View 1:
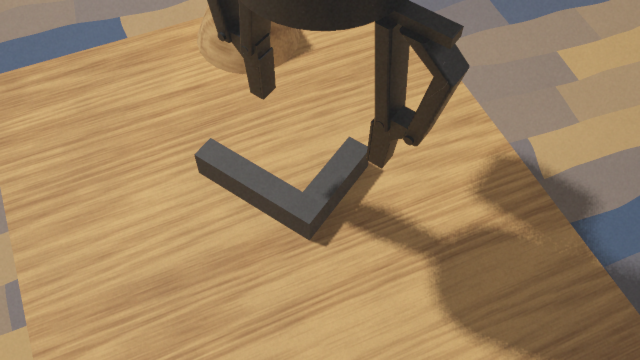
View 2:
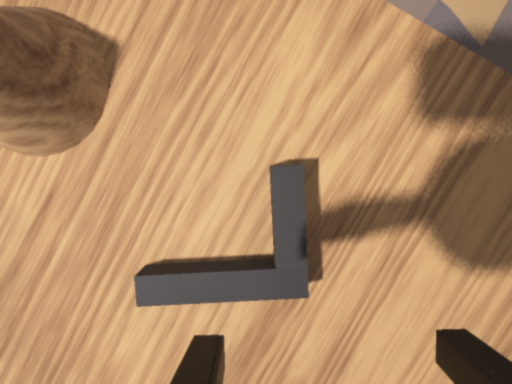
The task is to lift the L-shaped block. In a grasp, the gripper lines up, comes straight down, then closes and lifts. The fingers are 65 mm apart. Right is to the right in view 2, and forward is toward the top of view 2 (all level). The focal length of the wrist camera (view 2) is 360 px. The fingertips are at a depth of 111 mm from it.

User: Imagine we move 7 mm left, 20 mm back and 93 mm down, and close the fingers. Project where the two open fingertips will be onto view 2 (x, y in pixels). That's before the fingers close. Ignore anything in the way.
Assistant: (225, 297) and (339, 294)

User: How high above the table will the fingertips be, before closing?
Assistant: 7 mm

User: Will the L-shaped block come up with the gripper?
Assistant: No.

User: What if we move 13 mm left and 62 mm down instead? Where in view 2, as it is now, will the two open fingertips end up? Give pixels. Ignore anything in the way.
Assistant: (208, 282) and (343, 278)

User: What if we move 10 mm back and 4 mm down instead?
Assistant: (226, 374) and (427, 369)

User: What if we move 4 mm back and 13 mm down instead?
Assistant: (228, 341) and (415, 336)

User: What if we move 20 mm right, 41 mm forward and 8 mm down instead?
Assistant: (289, 214) and (492, 209)

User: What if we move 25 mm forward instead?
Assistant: (224, 273) and (439, 268)

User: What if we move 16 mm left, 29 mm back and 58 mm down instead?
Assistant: (203, 343) and (339, 340)

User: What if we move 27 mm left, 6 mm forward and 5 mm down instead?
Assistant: (142, 325) and (345, 320)
